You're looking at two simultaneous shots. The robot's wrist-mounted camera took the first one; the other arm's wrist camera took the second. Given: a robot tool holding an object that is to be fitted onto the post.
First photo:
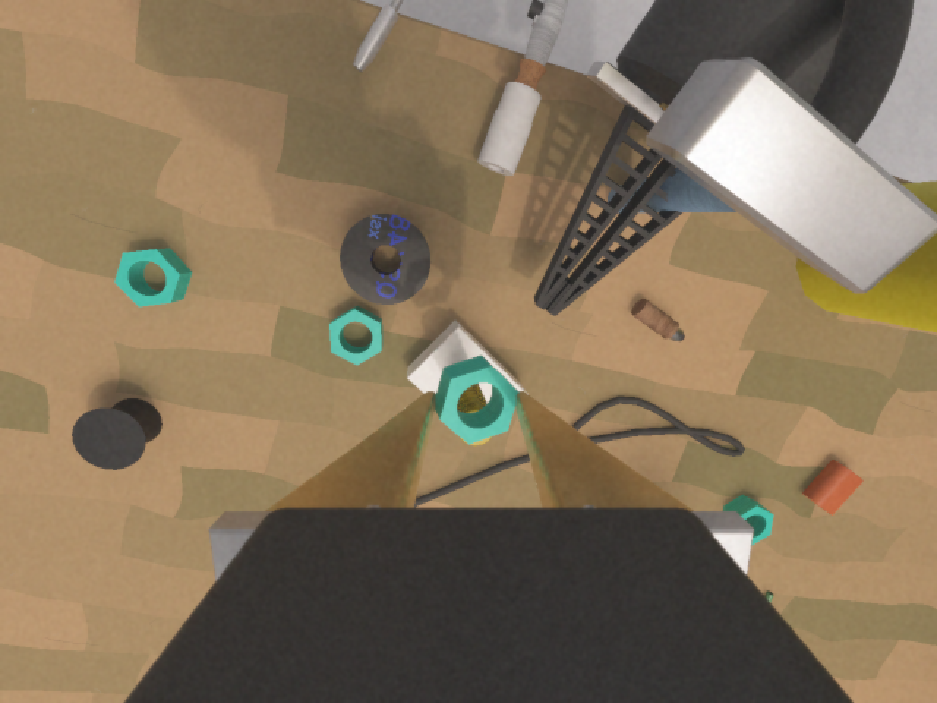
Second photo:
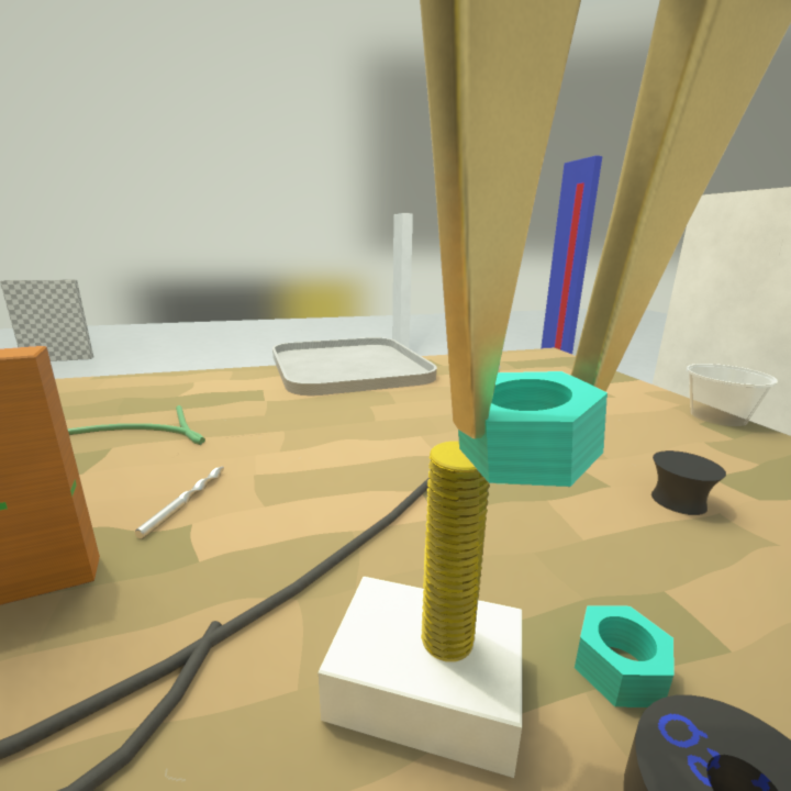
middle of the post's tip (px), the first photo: (476, 428)
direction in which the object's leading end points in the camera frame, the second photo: [0.12, 0.92, 0.37]
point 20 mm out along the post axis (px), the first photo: (484, 451)
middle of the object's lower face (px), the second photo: (528, 452)
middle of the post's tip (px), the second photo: (460, 453)
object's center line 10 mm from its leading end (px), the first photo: (477, 402)
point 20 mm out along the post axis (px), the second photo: (466, 376)

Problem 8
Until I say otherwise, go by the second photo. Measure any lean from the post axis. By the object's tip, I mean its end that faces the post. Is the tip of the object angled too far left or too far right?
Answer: Too far right
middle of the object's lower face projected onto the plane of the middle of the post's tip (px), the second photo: (524, 483)

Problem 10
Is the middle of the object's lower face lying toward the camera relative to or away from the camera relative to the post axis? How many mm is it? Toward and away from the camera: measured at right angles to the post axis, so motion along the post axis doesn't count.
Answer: 10.7 mm toward
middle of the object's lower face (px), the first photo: (470, 391)
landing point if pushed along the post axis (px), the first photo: (468, 385)
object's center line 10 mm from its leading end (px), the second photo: (528, 409)
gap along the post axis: 7.6 mm

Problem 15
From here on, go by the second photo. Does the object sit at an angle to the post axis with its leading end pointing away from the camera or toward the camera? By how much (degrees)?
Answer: 4 deg away

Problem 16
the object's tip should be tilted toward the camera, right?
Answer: yes
